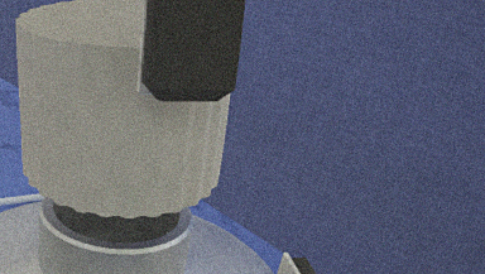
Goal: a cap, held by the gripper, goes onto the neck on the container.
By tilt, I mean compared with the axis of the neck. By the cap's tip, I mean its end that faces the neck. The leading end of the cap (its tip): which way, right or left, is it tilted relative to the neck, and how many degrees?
Right, 2°
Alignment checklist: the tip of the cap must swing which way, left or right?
left
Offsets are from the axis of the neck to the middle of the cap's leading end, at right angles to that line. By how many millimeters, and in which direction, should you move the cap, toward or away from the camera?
3.4 mm toward the camera
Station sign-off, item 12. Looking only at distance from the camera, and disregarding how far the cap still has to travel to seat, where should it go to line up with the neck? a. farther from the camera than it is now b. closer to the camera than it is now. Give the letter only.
b
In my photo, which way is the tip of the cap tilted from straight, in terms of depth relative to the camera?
Away from the camera
